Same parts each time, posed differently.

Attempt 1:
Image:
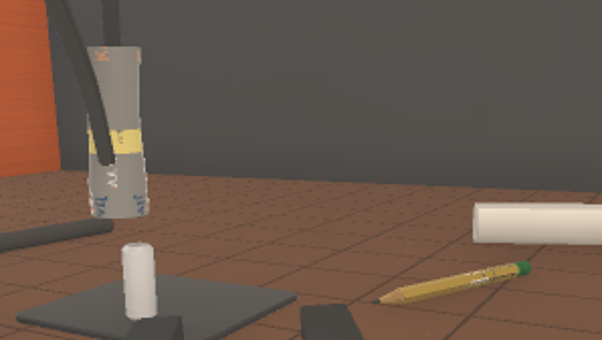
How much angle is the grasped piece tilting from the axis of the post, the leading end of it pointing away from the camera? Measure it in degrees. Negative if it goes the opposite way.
2

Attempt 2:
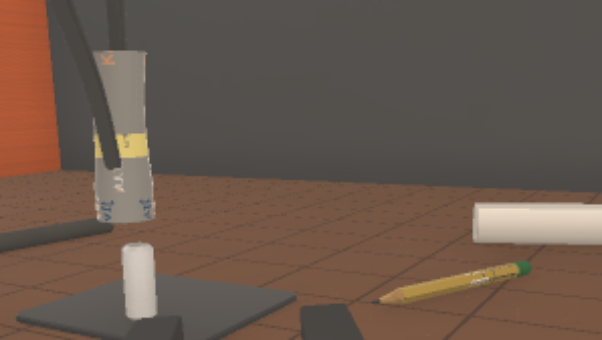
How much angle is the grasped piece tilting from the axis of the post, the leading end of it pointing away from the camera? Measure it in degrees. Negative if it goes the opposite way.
0

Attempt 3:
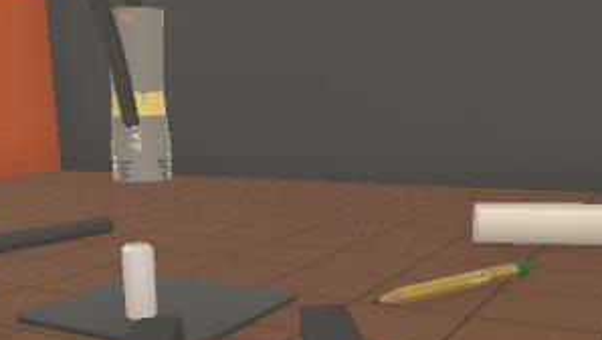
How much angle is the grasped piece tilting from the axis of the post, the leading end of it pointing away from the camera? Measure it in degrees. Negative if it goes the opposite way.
0

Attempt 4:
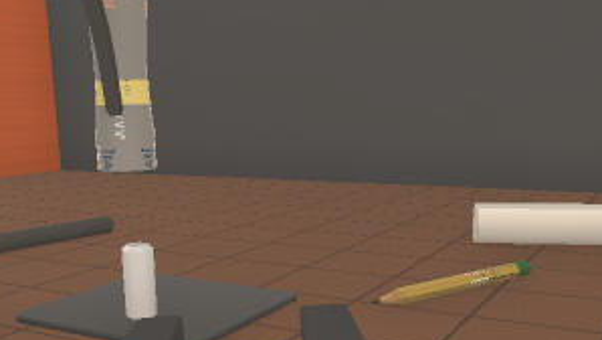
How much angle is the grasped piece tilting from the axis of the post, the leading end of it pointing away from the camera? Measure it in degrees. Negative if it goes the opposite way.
-1

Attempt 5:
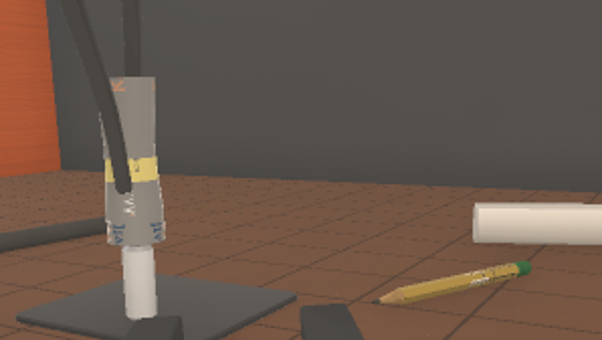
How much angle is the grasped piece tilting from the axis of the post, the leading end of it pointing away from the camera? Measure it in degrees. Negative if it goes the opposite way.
0

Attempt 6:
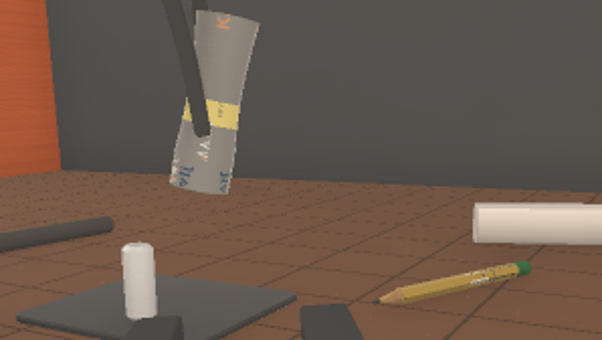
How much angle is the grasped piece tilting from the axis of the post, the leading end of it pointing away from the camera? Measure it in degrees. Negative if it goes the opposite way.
1

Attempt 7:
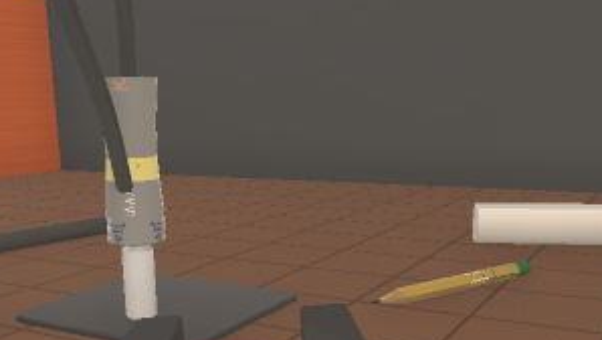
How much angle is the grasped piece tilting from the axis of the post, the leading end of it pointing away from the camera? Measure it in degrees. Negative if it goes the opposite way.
0

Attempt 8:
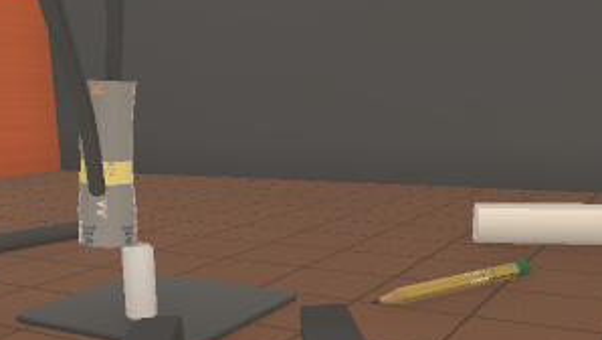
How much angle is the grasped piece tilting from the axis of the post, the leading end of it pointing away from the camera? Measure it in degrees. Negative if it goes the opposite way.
1
